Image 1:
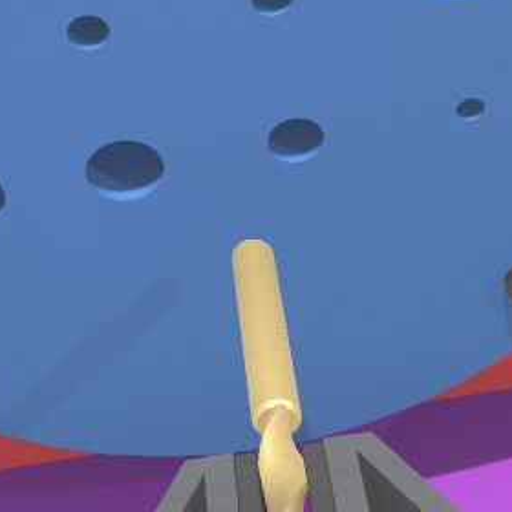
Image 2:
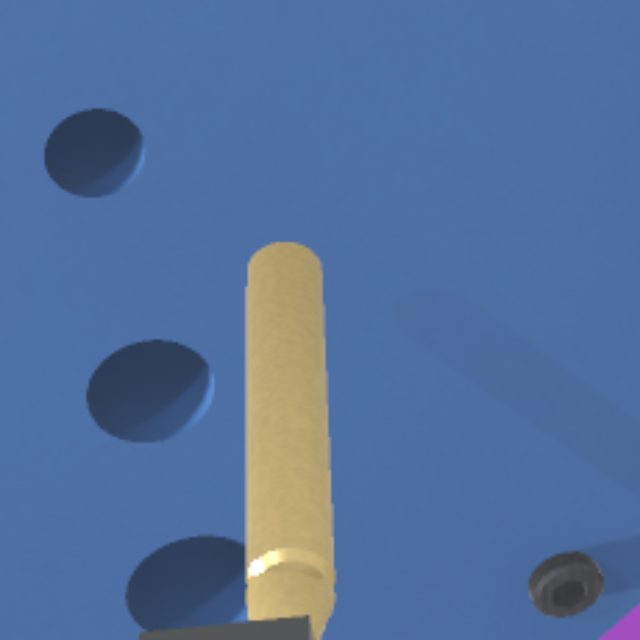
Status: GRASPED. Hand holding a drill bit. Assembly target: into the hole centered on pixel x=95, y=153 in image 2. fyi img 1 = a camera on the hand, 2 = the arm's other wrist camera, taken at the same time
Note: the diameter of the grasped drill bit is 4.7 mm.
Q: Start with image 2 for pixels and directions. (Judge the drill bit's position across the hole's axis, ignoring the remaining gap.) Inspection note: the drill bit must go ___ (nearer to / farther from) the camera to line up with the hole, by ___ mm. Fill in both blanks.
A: Nearer to, 8 mm

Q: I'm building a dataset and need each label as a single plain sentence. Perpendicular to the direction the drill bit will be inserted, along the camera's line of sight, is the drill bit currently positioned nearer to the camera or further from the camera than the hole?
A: It is positioned further from the camera.

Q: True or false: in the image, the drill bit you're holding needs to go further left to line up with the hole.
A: True

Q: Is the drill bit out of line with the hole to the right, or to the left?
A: right

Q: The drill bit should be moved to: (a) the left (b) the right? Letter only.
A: a

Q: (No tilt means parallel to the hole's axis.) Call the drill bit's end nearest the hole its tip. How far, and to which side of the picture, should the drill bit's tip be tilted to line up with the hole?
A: 10° to the left

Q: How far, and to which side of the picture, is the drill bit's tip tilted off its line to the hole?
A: 10° to the right

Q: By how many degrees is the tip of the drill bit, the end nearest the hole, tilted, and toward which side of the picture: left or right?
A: 10° to the right
